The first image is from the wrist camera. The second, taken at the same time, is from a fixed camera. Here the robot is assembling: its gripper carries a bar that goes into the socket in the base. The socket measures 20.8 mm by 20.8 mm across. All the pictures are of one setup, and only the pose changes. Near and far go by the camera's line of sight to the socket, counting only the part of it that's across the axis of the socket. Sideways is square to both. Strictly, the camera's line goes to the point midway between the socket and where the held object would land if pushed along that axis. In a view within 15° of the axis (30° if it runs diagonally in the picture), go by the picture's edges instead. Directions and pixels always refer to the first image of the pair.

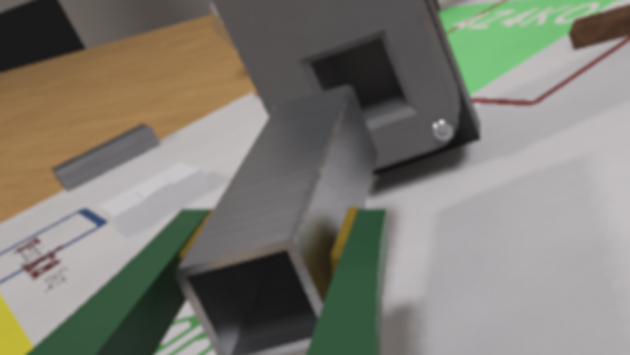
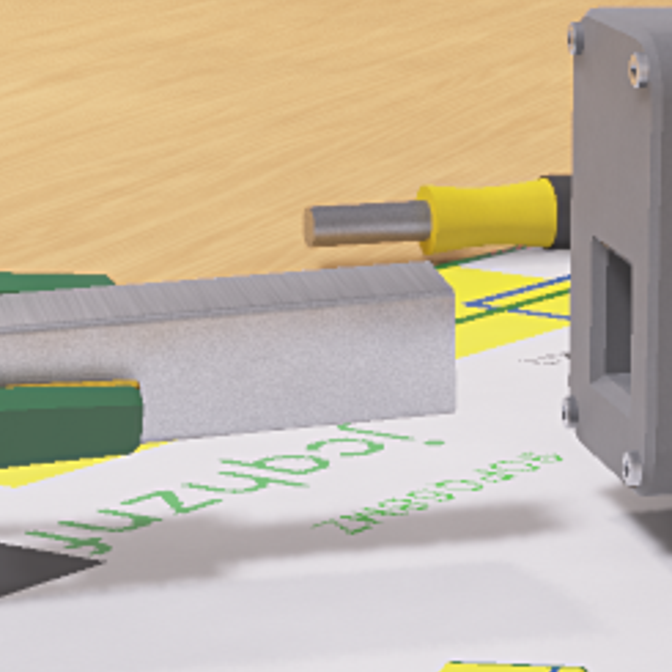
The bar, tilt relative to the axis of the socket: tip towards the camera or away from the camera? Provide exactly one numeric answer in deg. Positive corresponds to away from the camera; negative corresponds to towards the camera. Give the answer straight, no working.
-1.0

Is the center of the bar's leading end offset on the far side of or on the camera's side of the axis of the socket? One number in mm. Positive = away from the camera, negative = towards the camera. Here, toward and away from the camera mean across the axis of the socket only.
5

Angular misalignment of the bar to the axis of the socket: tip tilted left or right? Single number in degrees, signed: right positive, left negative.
-1.5

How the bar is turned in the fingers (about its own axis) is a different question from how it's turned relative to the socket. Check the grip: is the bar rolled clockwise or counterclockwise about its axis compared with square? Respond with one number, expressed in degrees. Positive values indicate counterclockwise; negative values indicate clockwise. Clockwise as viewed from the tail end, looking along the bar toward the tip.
16.0

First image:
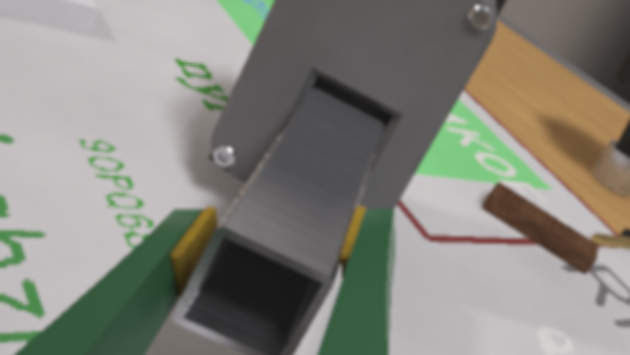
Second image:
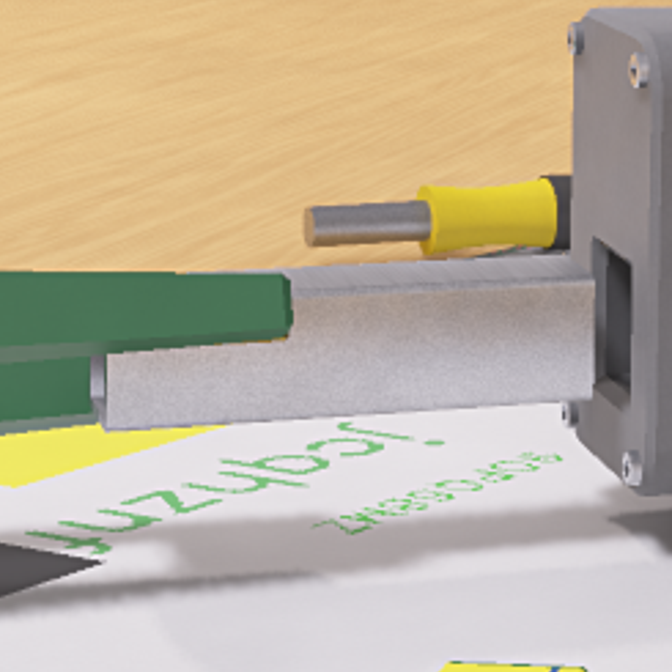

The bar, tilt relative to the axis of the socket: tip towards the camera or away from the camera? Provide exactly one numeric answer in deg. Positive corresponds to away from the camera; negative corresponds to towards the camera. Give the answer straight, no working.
0.0

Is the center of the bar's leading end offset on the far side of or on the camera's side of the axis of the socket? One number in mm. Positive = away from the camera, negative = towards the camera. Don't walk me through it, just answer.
0

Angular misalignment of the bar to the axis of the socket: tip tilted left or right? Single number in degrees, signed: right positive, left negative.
-0.1

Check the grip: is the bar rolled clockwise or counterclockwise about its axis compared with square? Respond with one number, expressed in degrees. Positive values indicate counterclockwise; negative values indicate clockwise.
-29.4

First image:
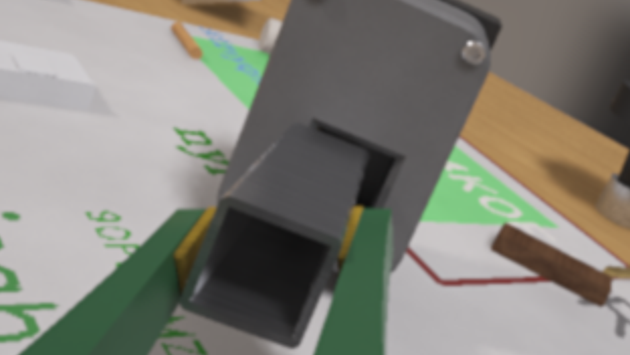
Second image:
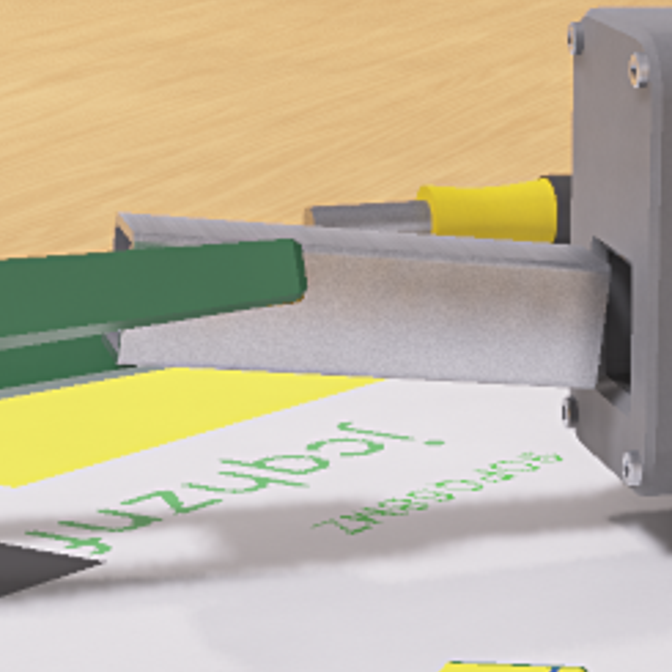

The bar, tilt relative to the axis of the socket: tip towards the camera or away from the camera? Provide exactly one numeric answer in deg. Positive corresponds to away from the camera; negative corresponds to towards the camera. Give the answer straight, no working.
6.7

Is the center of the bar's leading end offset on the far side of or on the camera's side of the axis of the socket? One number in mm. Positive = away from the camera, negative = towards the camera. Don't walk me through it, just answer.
0

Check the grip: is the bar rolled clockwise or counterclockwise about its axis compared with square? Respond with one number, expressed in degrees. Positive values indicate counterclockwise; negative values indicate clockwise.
-23.8

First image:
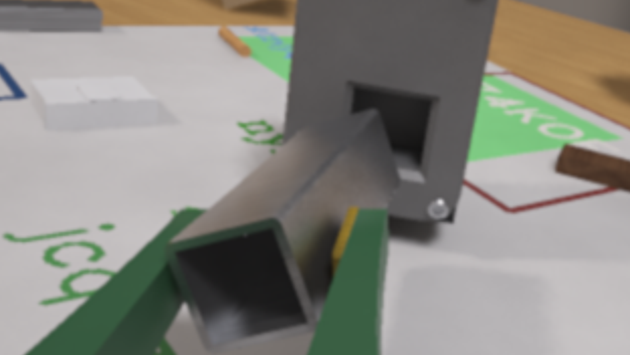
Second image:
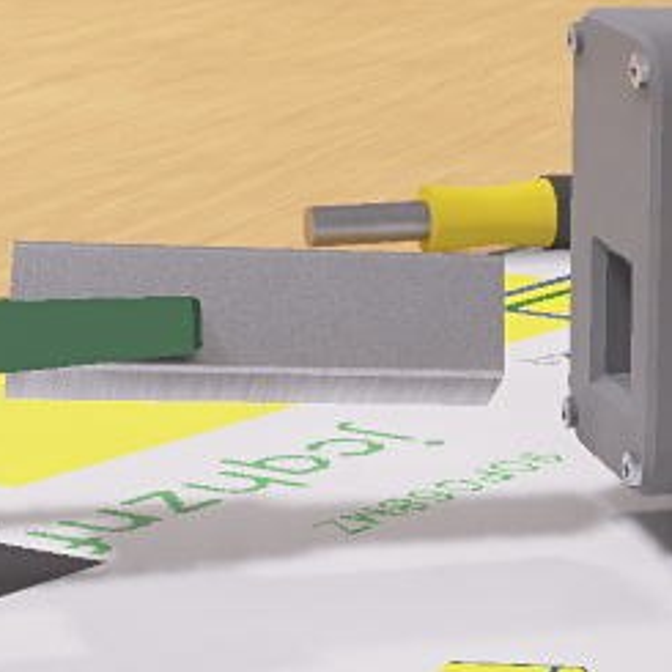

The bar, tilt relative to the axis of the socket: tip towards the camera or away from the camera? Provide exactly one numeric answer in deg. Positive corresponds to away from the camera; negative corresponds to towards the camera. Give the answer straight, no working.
2.2

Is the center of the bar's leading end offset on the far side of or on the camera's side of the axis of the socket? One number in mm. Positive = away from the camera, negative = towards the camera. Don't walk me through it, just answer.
3

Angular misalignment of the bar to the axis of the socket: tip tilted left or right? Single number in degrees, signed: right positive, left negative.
6.3

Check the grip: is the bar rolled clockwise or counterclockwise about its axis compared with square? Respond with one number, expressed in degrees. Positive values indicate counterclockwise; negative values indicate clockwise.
15.9

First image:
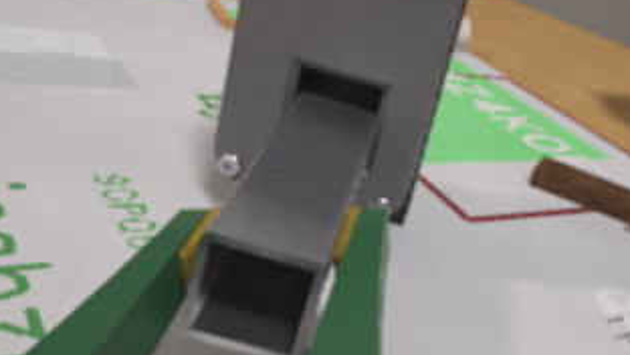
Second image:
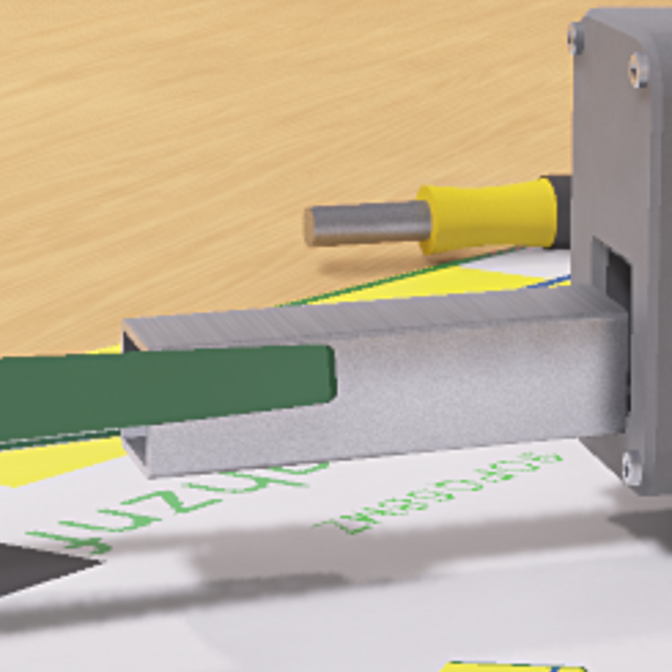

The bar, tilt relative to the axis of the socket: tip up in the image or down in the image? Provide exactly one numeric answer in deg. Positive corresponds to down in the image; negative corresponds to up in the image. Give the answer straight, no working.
-1.6

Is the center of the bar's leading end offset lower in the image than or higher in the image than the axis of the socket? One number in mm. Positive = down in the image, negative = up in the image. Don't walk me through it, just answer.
5

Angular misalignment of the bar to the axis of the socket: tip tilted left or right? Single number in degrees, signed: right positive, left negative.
-3.4

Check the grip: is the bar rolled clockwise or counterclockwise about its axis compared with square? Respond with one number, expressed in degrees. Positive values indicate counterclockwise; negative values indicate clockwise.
-18.8

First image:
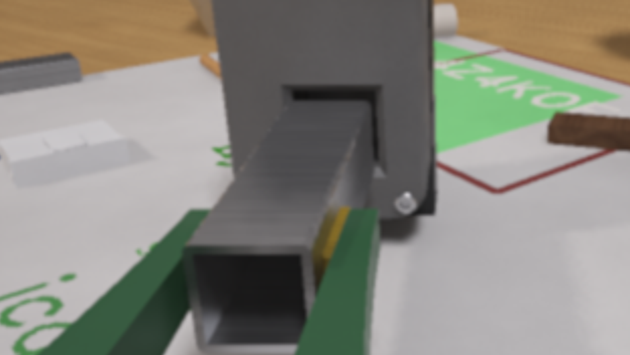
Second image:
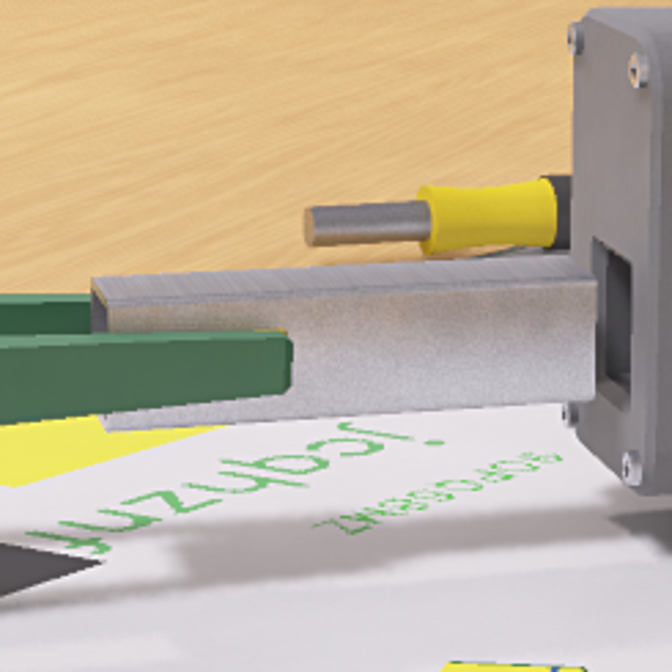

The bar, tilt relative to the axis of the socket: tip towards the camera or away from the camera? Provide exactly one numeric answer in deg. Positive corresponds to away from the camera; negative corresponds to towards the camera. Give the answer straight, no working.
0.0

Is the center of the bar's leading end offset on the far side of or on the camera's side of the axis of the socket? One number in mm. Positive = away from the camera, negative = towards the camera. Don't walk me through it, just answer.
0

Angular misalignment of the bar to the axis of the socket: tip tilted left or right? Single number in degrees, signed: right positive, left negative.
0.0

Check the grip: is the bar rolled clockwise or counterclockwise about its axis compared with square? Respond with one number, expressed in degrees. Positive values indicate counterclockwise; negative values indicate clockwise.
0.0
